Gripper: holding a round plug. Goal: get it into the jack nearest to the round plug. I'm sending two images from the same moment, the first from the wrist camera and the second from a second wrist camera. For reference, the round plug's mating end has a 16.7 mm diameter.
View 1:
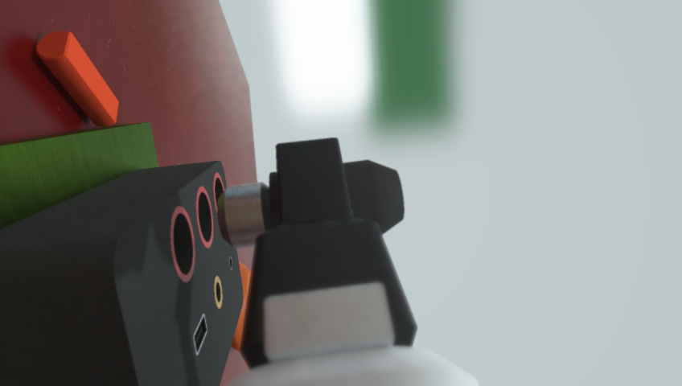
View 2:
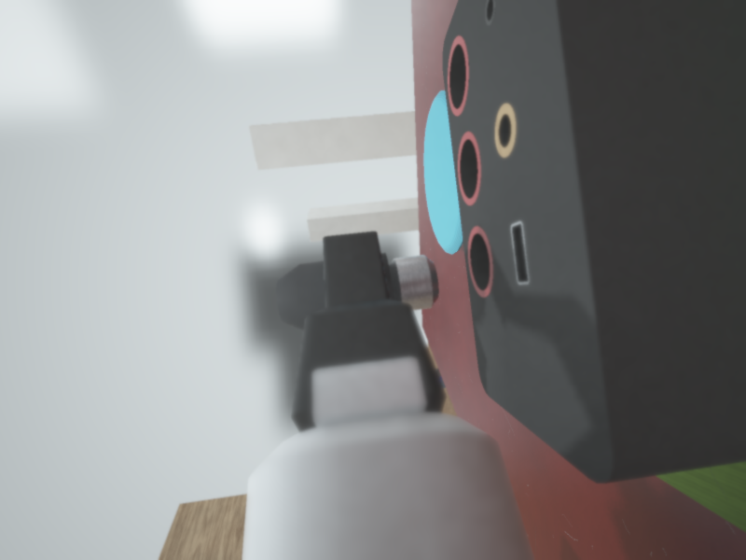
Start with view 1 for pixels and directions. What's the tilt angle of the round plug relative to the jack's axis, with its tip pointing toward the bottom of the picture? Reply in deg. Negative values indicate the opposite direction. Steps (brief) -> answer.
Tip at [223, 218]
30 mm back along its center line: [335, 203]
If it were straight, that would be at [335, 205]
The difference has a component of 1.9 px toward the top of the picture
At about 3.73 px/mm, that's 1.9 / 3.73 = 0.5 mm
Its tail end leans asin(0.5 / 30) = 1° that way, so its tip points toward the bottom of the picture
Answer: +1

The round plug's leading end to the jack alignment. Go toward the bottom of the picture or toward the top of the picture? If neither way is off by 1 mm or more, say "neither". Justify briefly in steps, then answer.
Tip at [223, 218], jack at [183, 243]
Gap along the axis ≈ 12.5 mm
Pushed straight in, it lands at [175, 224]
Its miss has a component of 20.3 px toward the top of the picture
Scale that way ≈ 3.73 px/mm
Offset = 20.3 / 3.73 = 5.4 mm
Answer: Down

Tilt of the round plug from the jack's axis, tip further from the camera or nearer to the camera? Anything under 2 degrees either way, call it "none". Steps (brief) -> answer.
If it were straight, the round plug would be seen about 78° from end-on
It's seen about 77° from end-on
Its tail end leans 78 - 77 = 1° nearer to the camera, so its tip points further from the camera
Answer: none

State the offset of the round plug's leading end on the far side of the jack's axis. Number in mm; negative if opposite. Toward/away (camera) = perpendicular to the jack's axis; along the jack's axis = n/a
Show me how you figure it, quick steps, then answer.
View 1: tip at [223, 218], jack at [183, 243]
View 2: tip at [434, 280], jack at [479, 261]
Let g be the gap along the axis, d the offset away from view 1's camera, and s the offset downward in view 1
s ≈ -5.4 mm
In view 1 it looks 10.3 mm out along the axis: 0.96 g + 0.29 d + 0.01 s = 10.3
In view 2 it looks 4.0 mm across the axis (down is positive): -0.97 d + 0.24 s = 4.0
Solving: g = 12.4 mm, d = -5.5 mm
Answer: -5.5

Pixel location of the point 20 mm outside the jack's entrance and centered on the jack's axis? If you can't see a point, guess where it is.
[256, 234]

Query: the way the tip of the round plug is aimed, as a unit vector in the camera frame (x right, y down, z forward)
[-0.99, 0.13, -0.04]

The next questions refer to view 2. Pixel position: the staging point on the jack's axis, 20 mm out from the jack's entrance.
[412, 269]

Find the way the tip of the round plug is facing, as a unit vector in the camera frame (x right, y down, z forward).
[0.99, -0.13, 0.04]

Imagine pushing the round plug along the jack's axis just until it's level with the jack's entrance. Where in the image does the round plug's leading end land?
[474, 275]
